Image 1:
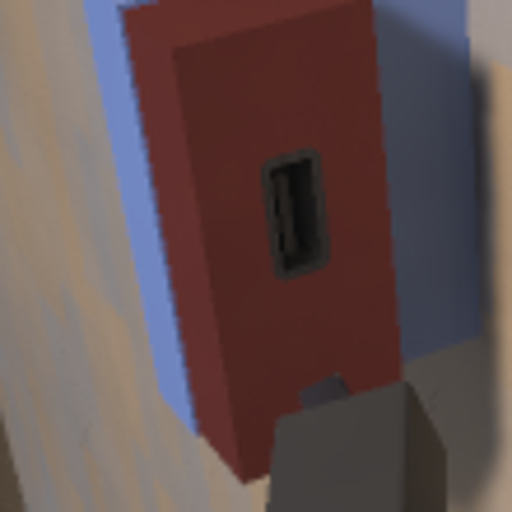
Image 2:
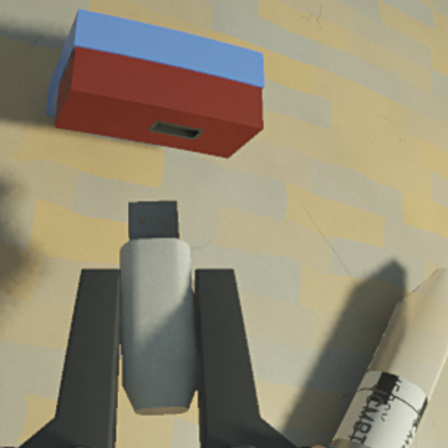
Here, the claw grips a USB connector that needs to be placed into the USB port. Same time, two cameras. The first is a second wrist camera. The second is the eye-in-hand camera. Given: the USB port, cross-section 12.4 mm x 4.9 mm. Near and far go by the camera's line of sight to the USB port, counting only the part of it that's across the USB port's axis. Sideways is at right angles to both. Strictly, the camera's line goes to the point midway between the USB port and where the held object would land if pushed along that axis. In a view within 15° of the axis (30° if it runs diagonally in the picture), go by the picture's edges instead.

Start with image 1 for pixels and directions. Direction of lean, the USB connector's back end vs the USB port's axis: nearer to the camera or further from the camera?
nearer
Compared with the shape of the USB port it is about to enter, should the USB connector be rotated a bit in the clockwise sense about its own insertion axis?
Yes
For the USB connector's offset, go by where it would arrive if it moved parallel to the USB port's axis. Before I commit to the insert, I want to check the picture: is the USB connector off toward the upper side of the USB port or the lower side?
It's off toward the lower side in the picture.
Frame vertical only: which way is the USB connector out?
Toward the bottom
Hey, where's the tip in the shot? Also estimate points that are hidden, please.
[342, 424]
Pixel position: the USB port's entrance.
[296, 215]
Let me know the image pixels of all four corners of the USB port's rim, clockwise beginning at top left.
[269, 169], [310, 156], [322, 259], [283, 272]
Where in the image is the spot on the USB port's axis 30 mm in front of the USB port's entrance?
[432, 334]
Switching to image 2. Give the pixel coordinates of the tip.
[152, 205]
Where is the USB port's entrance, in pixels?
[176, 130]
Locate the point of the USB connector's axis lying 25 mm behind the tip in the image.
[156, 298]
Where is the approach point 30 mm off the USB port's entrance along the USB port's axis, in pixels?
[173, 233]
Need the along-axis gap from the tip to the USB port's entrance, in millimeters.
26.6
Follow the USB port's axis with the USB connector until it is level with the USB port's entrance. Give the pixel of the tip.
[156, 110]
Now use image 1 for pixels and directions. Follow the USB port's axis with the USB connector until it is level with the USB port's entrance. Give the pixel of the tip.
[233, 311]
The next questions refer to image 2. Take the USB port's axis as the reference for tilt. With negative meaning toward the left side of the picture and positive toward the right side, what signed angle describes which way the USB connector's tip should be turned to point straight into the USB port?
+4.2°
